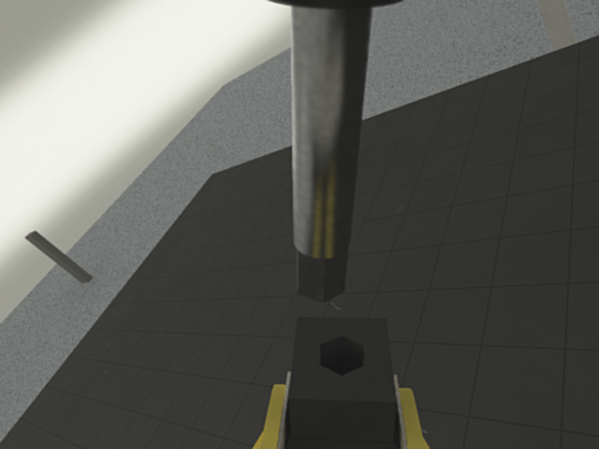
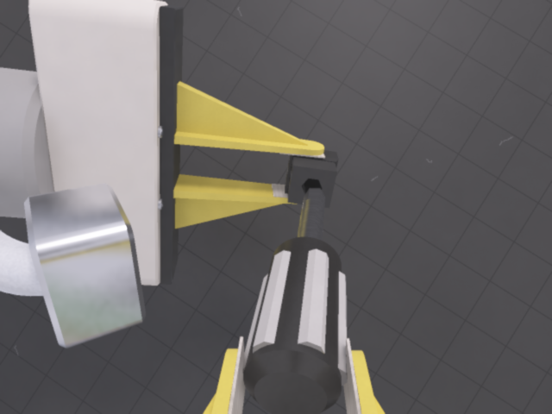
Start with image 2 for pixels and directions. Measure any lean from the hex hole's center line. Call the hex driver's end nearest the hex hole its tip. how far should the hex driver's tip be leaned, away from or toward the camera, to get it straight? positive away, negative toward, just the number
+2°

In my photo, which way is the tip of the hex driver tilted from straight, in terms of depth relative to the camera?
Toward the camera

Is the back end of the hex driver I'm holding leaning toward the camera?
No.

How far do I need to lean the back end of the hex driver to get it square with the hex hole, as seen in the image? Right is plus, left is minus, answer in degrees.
6°

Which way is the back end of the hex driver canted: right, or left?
It's canted left.

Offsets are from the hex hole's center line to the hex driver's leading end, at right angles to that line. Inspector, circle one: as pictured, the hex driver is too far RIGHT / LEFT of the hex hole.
Right

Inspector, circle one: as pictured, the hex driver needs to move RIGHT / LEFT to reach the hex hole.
Left

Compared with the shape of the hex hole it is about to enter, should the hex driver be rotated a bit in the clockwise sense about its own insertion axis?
Yes

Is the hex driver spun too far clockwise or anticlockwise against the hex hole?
anticlockwise

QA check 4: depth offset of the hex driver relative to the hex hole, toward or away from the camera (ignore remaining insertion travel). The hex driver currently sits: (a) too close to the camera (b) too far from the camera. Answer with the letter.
a

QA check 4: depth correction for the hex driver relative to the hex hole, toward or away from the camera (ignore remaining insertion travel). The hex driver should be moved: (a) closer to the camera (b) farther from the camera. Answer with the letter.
b

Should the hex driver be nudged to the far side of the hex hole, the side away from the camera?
Yes
